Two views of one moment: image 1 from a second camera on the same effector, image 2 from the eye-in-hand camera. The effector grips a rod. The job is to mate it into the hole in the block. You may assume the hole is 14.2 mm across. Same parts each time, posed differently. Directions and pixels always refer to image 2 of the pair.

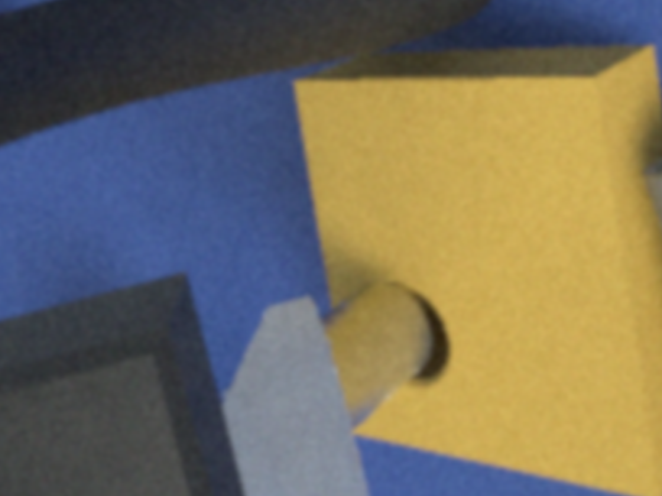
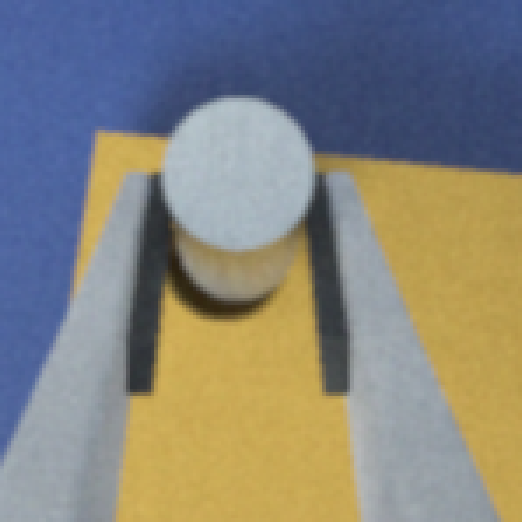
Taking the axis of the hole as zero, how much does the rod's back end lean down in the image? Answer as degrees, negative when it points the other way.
3.3

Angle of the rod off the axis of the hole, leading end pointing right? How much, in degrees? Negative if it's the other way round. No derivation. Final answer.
1.7

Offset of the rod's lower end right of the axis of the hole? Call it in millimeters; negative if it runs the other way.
1.5

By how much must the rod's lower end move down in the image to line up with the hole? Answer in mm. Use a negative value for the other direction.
1.5
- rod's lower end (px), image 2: [238, 238]
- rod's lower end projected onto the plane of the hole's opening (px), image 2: [237, 241]
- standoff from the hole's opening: 1.5 mm

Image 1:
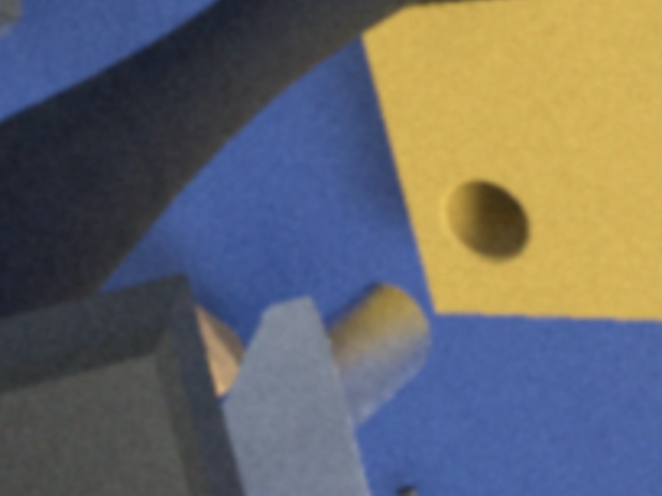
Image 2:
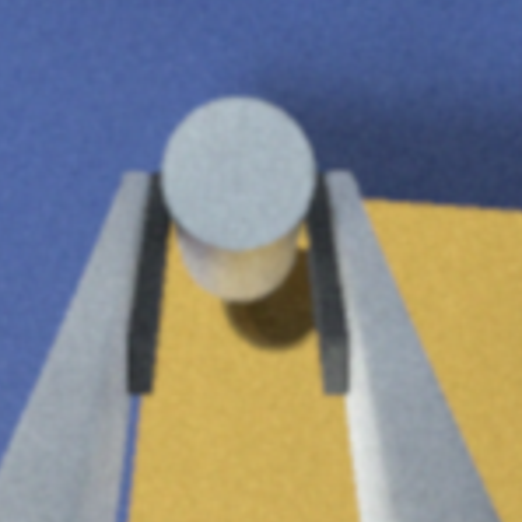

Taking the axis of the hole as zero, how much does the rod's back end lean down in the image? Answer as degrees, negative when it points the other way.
-5.4

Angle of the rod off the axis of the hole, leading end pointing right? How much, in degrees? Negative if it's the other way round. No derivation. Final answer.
-9.2

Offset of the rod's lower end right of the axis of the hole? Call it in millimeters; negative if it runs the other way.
-0.5

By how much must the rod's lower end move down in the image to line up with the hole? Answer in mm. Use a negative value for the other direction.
5.2
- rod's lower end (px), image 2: [238, 238]
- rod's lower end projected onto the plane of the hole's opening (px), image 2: [271, 252]
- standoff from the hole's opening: 29.0 mm

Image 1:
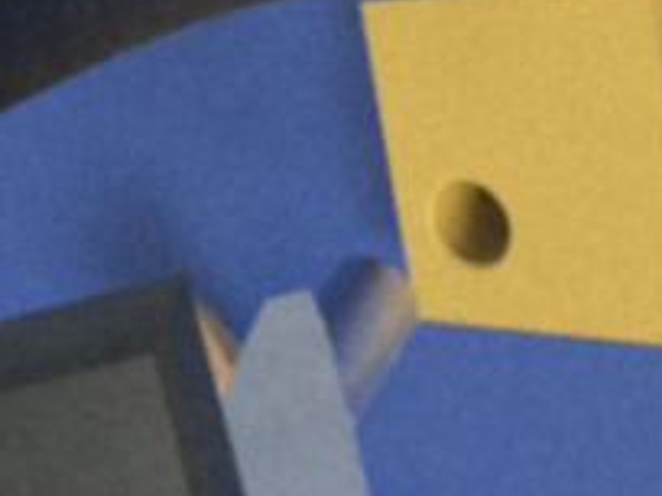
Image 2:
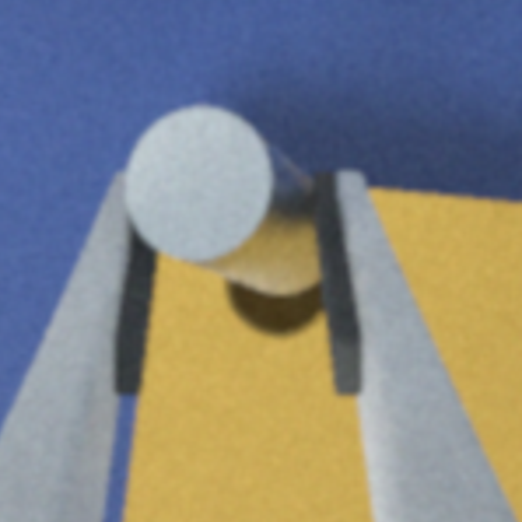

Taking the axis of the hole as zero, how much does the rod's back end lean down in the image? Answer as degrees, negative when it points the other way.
2.2

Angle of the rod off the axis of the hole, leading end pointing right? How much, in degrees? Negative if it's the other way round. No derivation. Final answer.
13.7

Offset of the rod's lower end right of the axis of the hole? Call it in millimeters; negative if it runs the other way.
-0.7

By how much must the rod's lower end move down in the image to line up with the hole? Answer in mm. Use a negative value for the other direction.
1.5
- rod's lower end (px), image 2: [280, 232]
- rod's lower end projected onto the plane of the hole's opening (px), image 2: [275, 265]
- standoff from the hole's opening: 26.9 mm

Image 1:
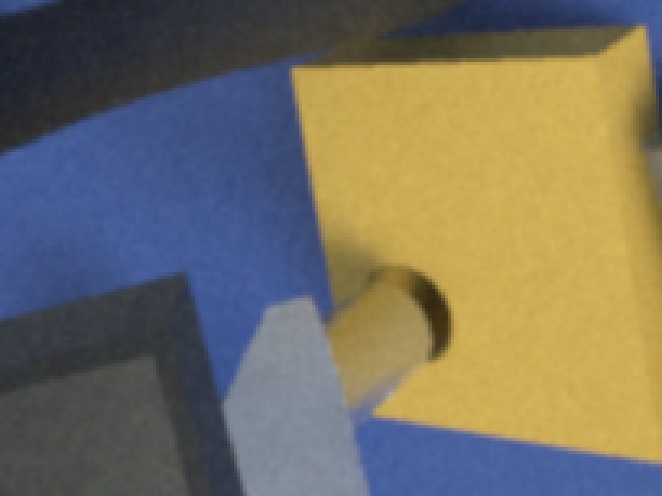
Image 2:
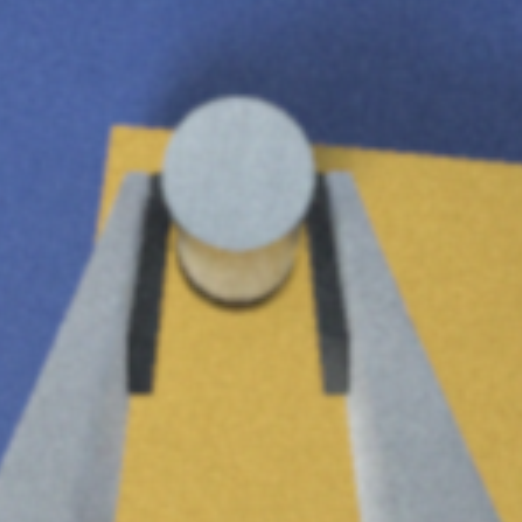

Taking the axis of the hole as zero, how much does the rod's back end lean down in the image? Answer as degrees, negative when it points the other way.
0.0

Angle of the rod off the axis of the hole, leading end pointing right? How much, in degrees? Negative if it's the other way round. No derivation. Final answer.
0.0

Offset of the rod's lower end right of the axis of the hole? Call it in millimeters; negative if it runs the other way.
0.0

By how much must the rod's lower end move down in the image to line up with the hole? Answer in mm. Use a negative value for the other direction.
0.0
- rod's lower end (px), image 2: [238, 238]
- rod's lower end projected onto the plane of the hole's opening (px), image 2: [238, 245]
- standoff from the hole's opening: 5.1 mm

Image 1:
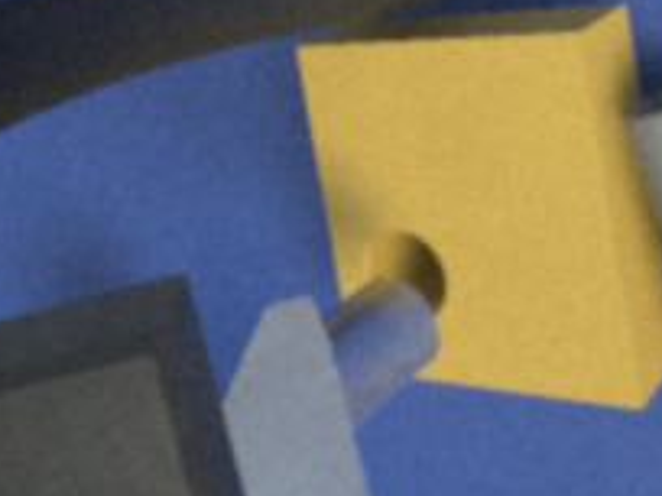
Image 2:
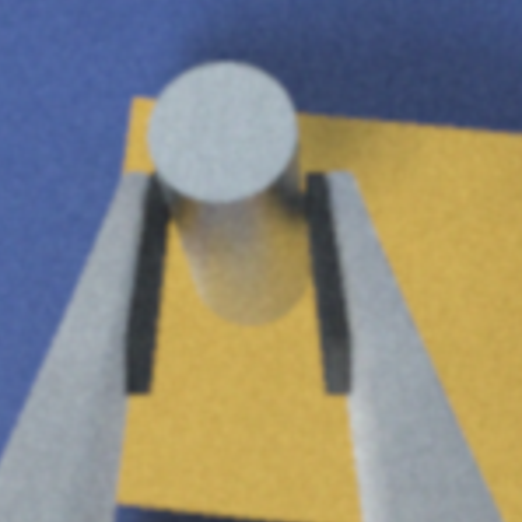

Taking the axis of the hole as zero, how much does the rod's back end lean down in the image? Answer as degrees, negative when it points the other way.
-11.0

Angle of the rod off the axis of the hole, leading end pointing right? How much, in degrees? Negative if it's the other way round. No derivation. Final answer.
4.8

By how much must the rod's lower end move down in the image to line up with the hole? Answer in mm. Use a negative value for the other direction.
-9.7
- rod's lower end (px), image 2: [252, 265]
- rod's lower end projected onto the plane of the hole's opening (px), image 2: [250, 284]
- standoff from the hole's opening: 16.8 mm
